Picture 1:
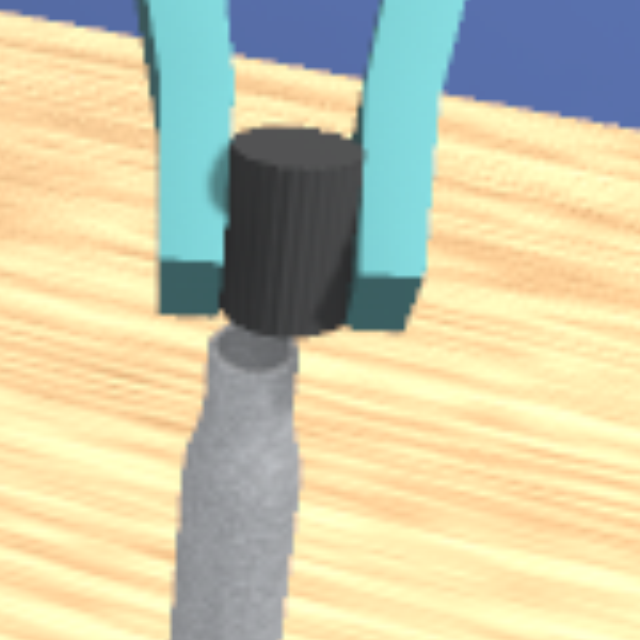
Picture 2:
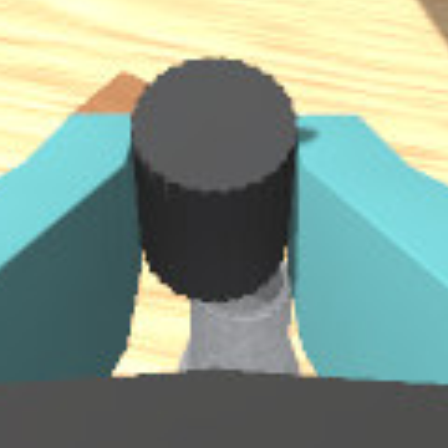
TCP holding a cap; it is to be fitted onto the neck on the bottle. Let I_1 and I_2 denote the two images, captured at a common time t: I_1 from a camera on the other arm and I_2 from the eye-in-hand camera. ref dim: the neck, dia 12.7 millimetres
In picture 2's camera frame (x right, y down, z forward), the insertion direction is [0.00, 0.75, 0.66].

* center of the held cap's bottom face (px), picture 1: (282, 310)
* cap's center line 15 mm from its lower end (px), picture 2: (214, 167)
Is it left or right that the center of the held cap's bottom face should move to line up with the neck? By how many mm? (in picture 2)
3.4 mm right
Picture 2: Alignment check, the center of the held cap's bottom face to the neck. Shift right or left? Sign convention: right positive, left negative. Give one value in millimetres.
3.4
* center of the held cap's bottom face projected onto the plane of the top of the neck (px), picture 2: (214, 276)
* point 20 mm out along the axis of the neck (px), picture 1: (265, 226)
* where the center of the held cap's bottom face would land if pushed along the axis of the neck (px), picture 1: (278, 350)
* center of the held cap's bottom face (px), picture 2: (214, 238)
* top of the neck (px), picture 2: (241, 279)
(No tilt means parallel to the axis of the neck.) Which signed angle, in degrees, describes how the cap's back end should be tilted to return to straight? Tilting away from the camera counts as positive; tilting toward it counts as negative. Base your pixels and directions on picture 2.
+11°
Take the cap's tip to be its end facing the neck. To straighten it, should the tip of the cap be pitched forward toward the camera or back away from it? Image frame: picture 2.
The tip should be pitched forward toward the camera.
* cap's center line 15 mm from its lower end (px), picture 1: (291, 207)
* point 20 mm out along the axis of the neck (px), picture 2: (244, 163)
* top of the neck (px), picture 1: (253, 347)
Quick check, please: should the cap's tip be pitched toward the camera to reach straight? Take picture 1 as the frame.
No
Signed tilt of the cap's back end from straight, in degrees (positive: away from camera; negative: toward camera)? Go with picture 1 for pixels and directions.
+11°
